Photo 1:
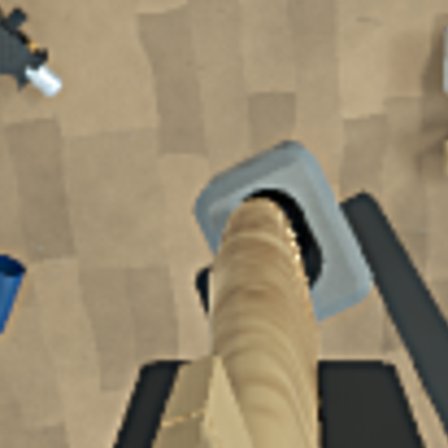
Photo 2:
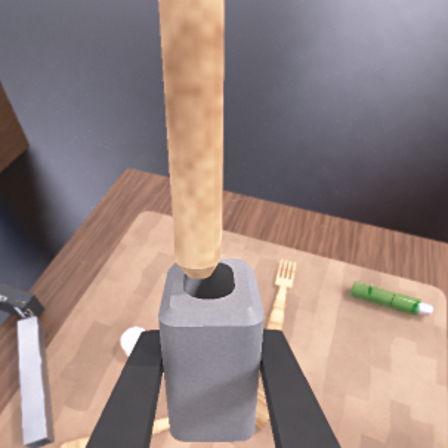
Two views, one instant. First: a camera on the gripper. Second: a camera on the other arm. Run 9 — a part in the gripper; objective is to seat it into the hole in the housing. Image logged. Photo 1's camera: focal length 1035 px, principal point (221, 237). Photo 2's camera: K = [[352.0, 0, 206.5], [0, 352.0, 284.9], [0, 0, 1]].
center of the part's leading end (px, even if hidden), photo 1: (265, 246)
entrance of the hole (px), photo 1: (278, 243)
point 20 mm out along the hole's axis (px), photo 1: (279, 261)
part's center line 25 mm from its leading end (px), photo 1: (264, 271)
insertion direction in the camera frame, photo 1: [0.04, -0.12, 0.99]
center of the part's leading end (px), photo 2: (199, 268)
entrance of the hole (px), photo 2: (208, 278)
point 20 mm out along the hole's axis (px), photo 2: (207, 189)
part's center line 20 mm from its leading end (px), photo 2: (197, 177)
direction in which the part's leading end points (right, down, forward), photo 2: [0.01, 0.87, 0.50]
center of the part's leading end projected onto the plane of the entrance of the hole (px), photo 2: (200, 277)
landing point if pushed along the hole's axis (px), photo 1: (265, 244)
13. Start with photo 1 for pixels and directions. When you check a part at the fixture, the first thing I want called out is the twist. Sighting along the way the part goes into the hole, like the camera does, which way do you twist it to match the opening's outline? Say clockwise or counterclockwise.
counterclockwise
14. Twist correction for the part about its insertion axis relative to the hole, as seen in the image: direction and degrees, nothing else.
counterclockwise 5.6°
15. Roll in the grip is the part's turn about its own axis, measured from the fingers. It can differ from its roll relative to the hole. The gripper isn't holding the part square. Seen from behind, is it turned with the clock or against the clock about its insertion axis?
It's turned against the clock.
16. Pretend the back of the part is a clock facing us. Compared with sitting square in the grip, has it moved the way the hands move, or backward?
It has moved backward, 19.9°.
